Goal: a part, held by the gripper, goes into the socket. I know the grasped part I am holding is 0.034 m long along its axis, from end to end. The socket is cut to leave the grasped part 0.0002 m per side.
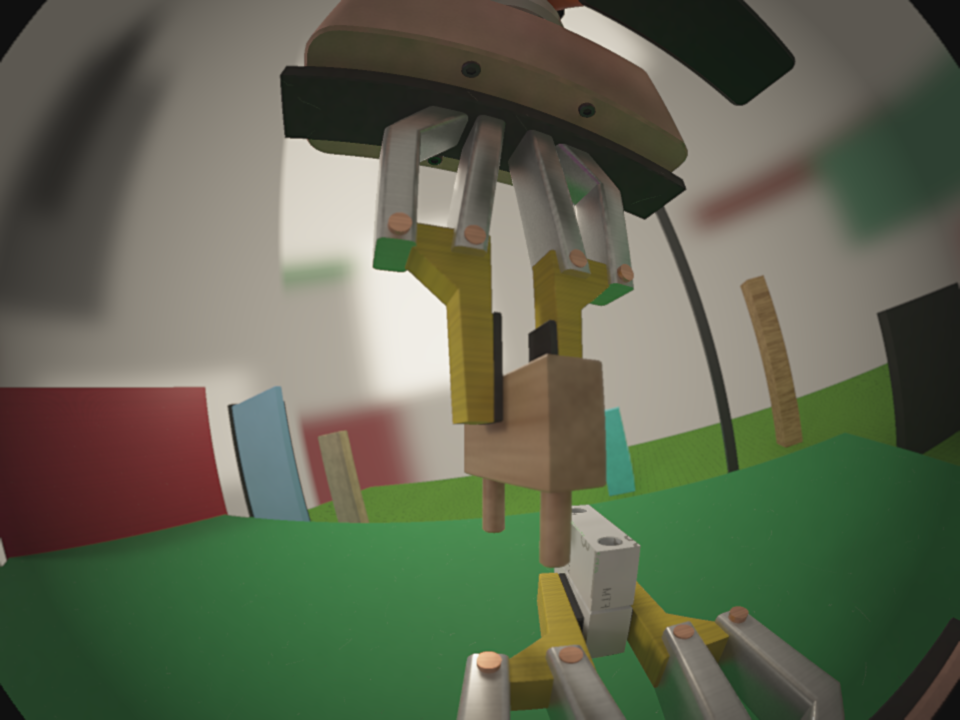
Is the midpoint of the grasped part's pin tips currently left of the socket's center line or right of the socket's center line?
Left

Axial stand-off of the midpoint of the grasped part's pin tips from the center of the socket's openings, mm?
1.5 mm

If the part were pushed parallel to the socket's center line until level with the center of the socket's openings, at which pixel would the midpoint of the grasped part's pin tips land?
[519, 552]

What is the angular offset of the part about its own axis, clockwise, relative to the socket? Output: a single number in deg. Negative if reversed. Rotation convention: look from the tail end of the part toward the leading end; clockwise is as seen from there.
-19.5

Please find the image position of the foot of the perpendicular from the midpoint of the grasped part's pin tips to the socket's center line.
[592, 518]

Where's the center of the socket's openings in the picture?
[591, 523]

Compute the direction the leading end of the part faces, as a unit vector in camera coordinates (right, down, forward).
[0.00, 0.98, -0.20]

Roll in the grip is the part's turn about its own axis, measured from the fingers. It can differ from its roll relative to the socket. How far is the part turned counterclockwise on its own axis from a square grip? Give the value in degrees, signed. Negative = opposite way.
0.0

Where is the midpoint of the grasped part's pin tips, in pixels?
[519, 545]

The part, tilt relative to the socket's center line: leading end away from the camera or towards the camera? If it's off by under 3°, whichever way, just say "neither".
Towards

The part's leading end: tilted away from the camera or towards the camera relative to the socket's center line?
Towards

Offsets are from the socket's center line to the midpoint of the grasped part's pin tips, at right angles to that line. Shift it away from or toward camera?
Away

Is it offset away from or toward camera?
Toward
